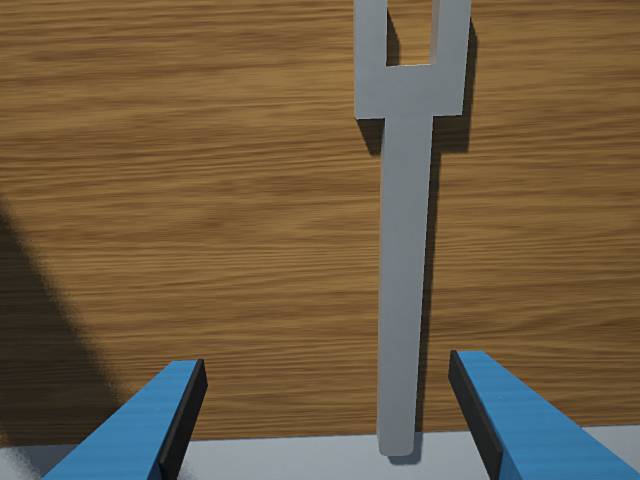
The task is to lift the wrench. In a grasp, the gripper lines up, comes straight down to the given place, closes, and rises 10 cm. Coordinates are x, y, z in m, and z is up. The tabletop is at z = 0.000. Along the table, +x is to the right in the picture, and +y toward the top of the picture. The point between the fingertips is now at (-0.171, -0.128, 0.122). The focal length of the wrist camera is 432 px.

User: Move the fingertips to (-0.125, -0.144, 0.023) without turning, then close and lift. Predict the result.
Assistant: The fingers miss it, and close on air.

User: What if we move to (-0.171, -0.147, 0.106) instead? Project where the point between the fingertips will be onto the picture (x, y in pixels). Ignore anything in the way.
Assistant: (325, 385)

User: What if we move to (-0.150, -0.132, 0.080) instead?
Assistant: (385, 299)

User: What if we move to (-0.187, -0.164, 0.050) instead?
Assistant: (287, 327)

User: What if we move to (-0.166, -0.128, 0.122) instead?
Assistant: (349, 367)
